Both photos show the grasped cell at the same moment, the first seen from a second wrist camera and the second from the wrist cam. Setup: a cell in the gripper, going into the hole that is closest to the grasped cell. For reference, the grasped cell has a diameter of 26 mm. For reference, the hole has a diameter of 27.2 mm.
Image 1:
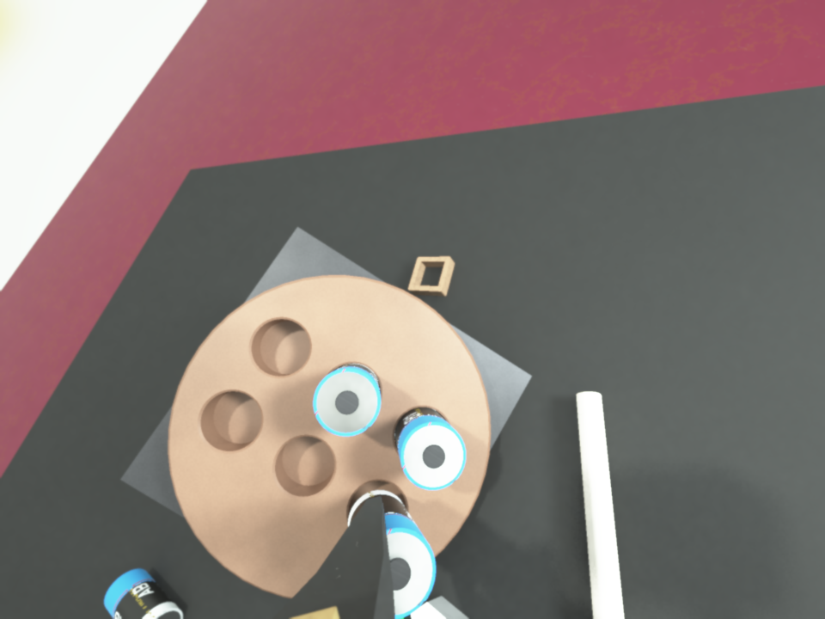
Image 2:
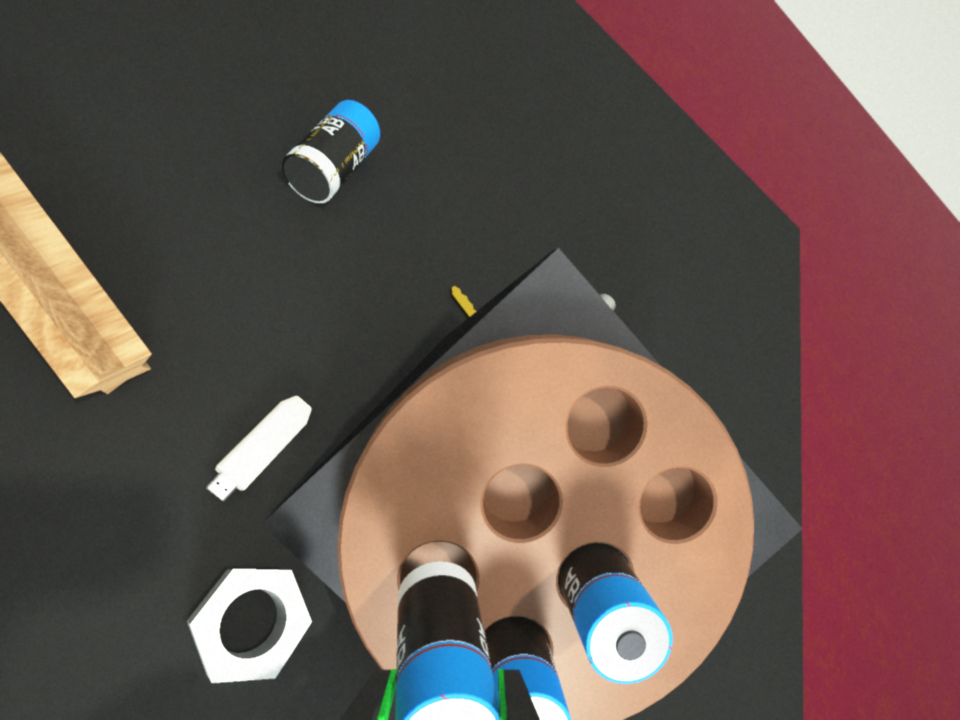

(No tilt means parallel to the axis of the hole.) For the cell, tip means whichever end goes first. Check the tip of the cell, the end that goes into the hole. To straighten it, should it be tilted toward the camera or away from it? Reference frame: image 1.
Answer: Toward the camera

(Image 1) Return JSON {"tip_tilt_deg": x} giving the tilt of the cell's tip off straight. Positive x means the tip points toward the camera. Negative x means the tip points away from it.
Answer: {"tip_tilt_deg": -6}

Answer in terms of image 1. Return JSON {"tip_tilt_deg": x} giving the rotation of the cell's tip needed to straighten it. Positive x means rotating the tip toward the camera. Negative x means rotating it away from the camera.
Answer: {"tip_tilt_deg": 6}

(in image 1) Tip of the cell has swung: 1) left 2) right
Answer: 1
